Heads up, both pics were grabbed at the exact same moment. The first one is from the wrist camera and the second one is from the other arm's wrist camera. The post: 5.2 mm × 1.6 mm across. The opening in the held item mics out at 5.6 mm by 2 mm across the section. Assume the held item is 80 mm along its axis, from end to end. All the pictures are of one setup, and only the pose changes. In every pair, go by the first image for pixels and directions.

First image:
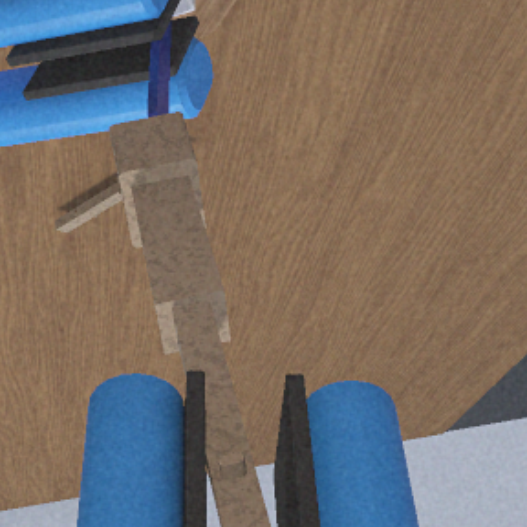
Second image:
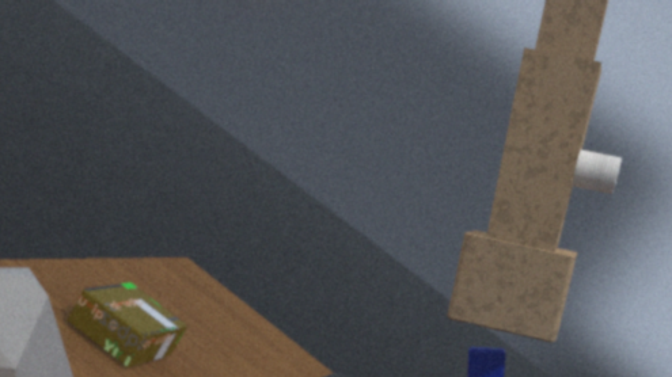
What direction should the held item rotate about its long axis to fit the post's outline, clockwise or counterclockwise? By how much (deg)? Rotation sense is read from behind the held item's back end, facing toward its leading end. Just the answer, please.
Counterclockwise, 12°
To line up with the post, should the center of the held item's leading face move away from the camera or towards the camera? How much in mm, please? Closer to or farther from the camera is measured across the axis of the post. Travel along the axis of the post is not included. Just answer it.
Towards, 2.4 mm

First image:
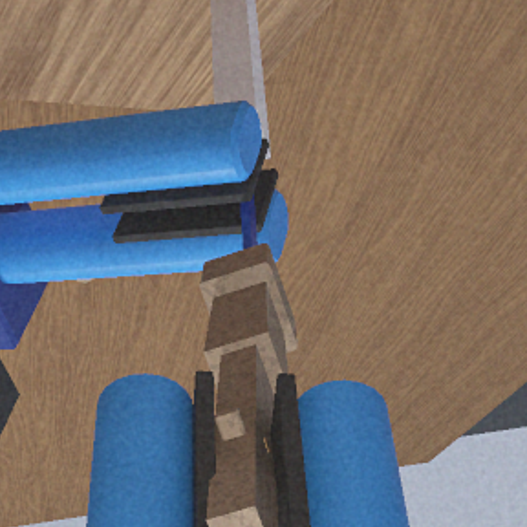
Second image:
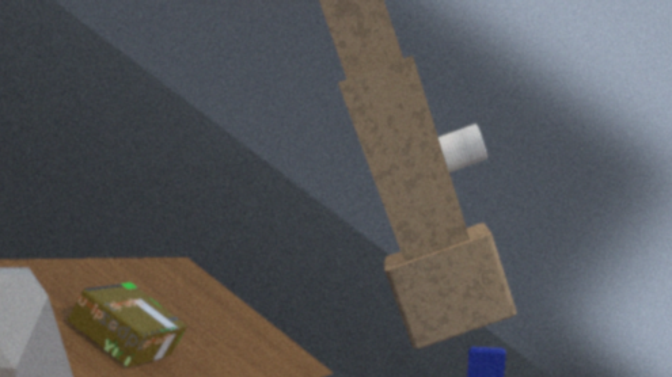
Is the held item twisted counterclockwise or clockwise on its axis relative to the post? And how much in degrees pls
Counterclockwise, 3°
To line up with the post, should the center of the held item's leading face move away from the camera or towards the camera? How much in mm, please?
Away, 3.7 mm
